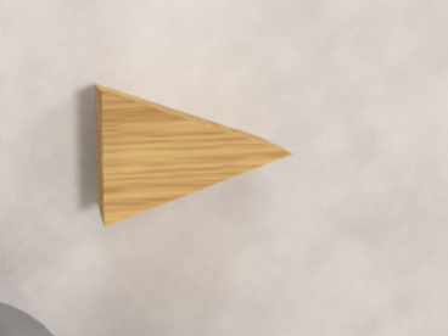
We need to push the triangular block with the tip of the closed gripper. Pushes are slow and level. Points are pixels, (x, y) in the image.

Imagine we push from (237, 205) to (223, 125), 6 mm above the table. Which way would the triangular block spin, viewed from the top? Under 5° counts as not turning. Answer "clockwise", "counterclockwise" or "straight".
counterclockwise
